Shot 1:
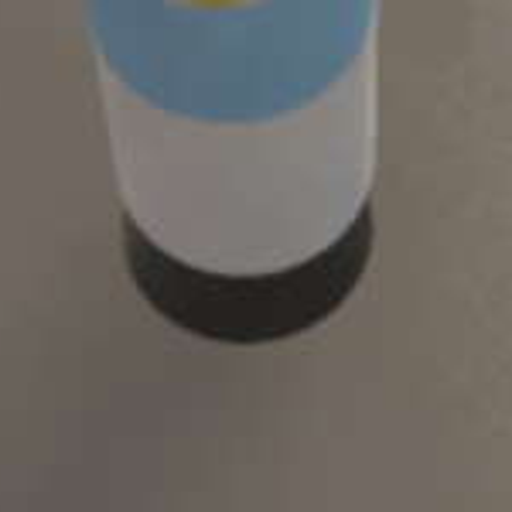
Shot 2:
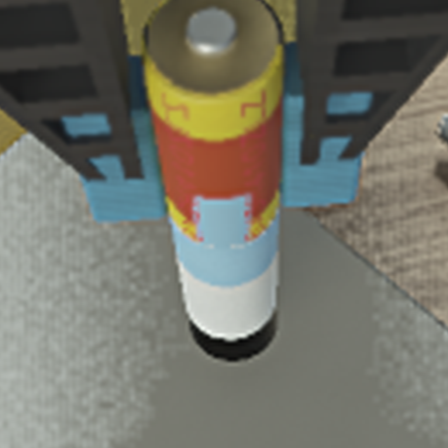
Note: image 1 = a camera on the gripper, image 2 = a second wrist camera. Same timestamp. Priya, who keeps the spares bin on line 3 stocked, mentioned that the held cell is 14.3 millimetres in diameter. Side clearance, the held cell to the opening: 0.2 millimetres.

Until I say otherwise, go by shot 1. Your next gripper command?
It's lined up and straight, so push it straight in.

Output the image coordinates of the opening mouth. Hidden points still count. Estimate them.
x=247, y=228

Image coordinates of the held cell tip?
x=245, y=161

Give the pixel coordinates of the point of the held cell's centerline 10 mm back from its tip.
x=236, y=57

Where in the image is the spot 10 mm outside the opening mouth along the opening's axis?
x=240, y=135

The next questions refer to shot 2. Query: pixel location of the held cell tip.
x=230, y=298

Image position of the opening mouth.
x=233, y=320

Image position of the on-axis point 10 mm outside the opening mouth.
x=231, y=288

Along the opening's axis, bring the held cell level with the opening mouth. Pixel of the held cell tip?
x=232, y=320

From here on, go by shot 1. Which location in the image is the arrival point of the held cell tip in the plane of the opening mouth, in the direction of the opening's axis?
x=250, y=226
